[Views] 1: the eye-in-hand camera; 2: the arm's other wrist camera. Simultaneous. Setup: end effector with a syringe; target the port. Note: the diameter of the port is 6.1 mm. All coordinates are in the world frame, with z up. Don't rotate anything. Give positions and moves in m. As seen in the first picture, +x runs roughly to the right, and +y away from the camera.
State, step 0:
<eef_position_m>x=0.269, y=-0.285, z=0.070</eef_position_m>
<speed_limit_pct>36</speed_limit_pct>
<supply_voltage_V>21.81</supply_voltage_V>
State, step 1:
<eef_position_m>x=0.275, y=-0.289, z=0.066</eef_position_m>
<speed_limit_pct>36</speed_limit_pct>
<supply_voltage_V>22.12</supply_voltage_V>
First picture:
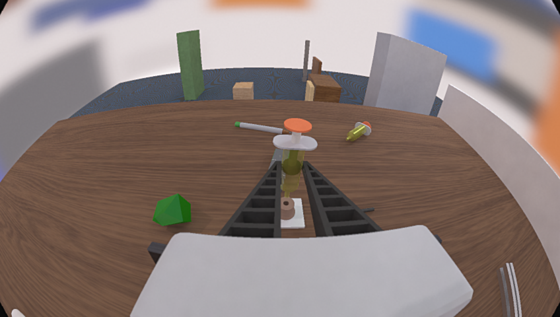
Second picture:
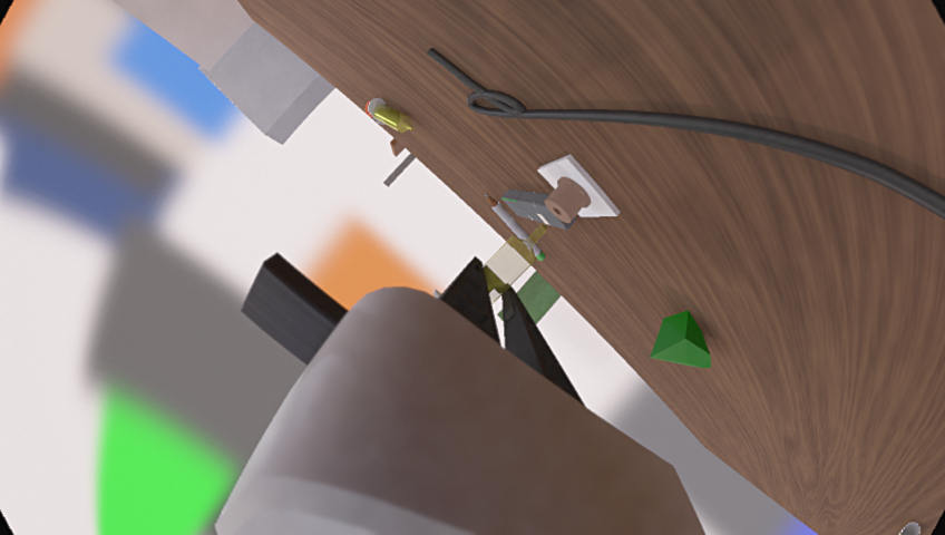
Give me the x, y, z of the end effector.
x=0.275, y=-0.289, z=0.066
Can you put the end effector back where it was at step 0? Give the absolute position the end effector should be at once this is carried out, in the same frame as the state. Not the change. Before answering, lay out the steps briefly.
Now at x=0.275, y=-0.289, z=0.066
Move by x=-0.006, y=0.004, z=0.004
x: 0.275 - 0.006 = 0.269
y: -0.289 + 0.004 = -0.285
z: 0.066 + 0.004 = 0.070
=> x=0.269, y=-0.285, z=0.070
